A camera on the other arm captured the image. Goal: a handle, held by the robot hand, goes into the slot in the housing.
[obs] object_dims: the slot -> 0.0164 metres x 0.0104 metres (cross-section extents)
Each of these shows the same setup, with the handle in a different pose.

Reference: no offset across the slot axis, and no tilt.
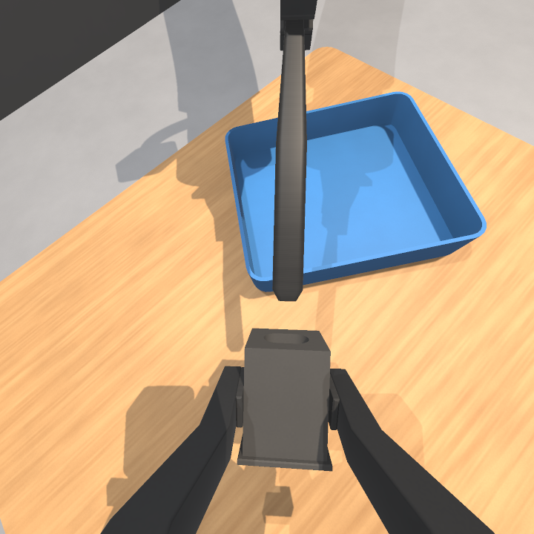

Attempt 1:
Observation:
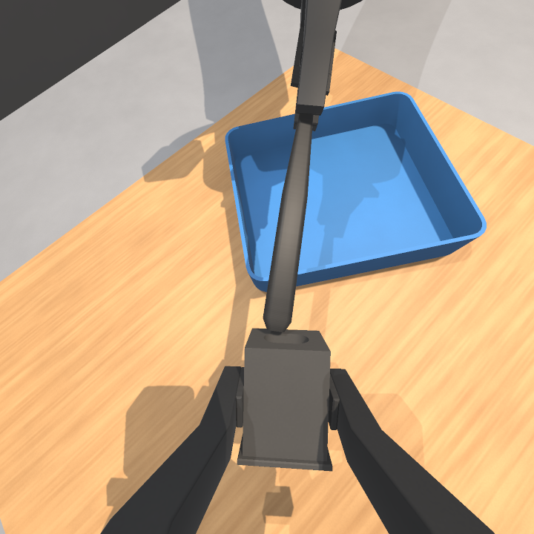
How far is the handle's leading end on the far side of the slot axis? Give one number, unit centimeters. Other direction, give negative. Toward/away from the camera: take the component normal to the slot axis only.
0.2
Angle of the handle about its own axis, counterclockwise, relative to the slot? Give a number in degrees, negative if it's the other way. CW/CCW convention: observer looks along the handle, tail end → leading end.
9
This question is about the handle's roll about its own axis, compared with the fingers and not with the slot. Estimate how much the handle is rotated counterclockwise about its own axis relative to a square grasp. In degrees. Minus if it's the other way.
7
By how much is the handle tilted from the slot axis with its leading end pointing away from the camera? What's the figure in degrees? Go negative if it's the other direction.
-14
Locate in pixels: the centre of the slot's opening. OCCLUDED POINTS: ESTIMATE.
[286, 338]
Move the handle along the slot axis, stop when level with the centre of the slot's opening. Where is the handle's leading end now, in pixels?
[275, 335]

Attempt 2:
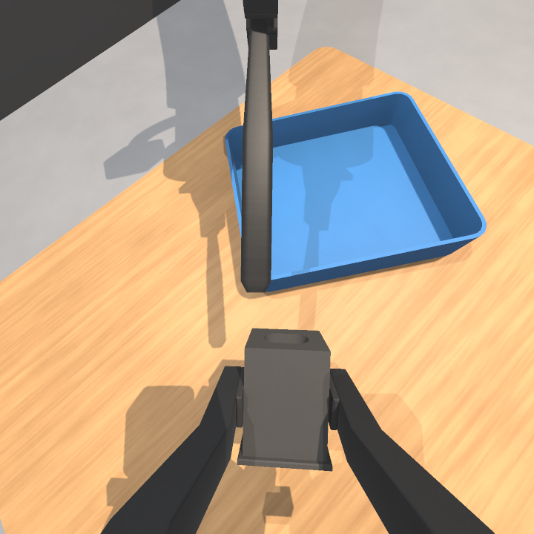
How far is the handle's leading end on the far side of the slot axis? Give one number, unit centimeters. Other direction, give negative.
0.0
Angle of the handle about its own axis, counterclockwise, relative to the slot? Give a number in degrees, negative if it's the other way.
10
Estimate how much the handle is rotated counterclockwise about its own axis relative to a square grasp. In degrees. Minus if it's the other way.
8
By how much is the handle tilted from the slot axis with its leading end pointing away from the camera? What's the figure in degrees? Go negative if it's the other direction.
-2
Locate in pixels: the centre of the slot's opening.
[286, 338]
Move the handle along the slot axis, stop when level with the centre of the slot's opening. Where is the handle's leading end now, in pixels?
[254, 337]

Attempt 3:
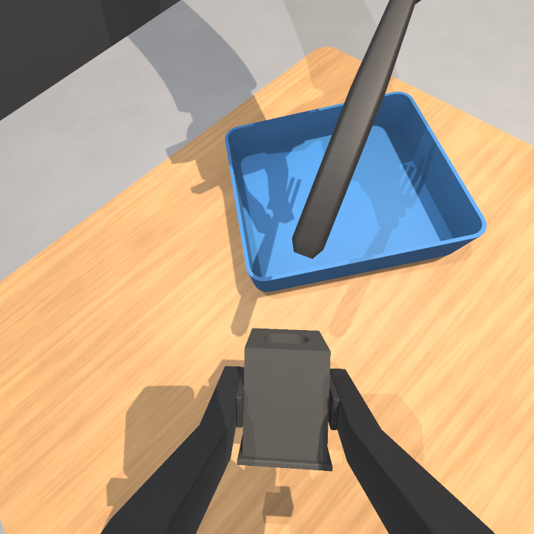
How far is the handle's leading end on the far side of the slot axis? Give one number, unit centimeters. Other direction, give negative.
-0.6
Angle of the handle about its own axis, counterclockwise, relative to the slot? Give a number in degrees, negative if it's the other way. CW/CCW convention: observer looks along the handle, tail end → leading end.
-7
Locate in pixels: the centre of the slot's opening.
[286, 338]
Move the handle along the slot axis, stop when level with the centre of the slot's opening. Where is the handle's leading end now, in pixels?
[300, 345]

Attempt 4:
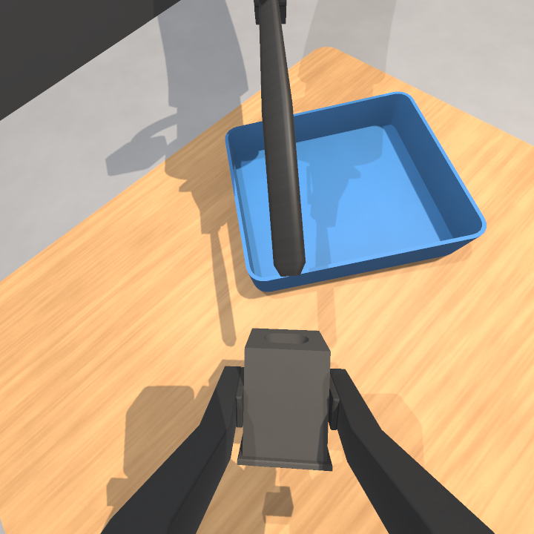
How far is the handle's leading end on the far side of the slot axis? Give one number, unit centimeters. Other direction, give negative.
-0.9
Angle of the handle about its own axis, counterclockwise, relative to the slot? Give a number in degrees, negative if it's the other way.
-28
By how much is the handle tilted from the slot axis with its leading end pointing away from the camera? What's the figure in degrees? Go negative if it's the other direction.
-4
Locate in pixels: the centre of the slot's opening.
[286, 338]
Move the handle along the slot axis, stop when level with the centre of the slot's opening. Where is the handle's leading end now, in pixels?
[288, 347]

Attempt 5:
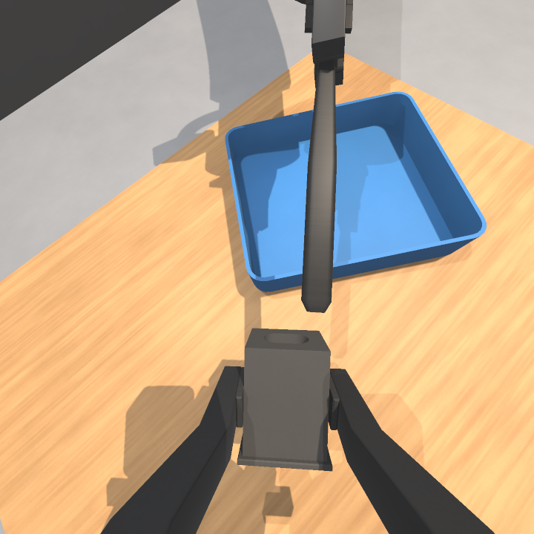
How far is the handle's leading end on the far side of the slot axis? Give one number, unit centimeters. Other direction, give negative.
0.2
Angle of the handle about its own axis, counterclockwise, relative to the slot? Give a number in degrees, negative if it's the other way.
0
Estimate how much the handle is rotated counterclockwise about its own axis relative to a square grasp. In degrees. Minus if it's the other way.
14
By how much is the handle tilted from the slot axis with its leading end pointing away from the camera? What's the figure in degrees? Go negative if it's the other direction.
-6
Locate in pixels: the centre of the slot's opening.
[286, 338]
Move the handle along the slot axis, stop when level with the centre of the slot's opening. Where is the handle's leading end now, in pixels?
[314, 338]

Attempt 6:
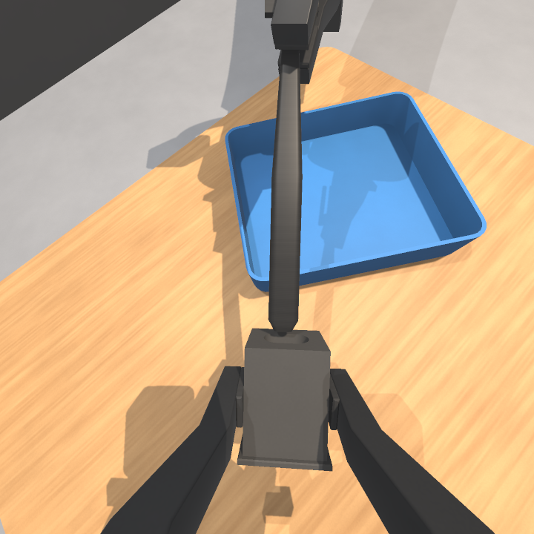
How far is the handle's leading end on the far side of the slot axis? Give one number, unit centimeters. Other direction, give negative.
0.1
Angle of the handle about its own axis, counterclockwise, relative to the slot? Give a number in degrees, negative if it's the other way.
0
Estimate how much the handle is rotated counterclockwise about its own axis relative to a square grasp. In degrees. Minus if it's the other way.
9
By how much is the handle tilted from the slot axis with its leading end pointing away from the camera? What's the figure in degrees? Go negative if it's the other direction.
0
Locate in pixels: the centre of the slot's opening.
[286, 338]
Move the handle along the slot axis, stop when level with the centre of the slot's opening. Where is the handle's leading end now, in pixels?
[282, 337]

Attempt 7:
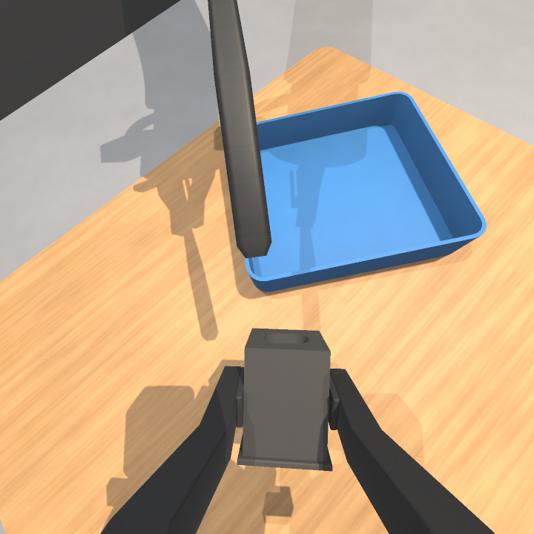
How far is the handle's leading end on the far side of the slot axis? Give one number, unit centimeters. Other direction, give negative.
-1.2
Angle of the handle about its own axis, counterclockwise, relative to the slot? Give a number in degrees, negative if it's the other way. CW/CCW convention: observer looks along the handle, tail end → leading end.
4
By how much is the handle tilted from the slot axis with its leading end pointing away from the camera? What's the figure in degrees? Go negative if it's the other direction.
0
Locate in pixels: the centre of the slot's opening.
[286, 338]
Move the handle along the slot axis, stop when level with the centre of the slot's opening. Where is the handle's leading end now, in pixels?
[254, 349]
